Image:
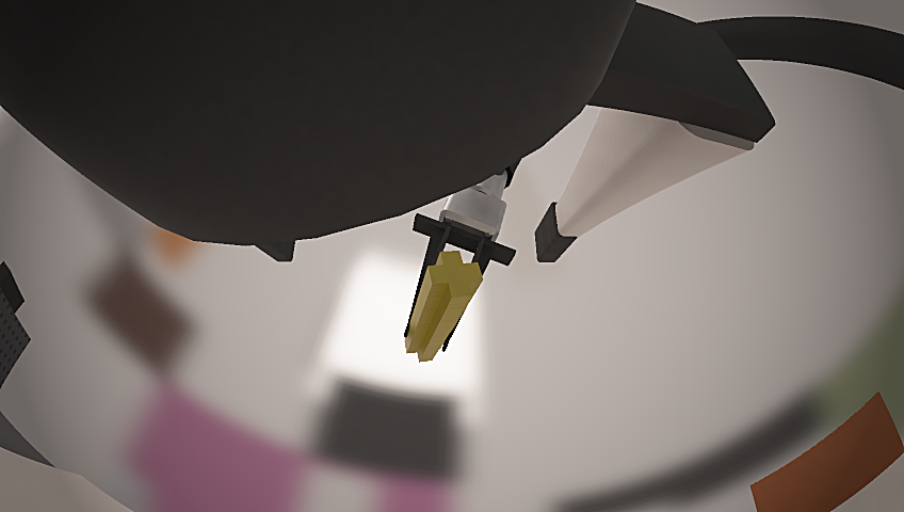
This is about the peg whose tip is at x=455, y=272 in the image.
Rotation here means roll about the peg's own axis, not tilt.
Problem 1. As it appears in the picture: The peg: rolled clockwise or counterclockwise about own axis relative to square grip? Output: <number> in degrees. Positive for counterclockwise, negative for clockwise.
31
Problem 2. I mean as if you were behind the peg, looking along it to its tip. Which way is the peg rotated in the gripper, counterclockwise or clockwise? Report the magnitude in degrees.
31° clockwise
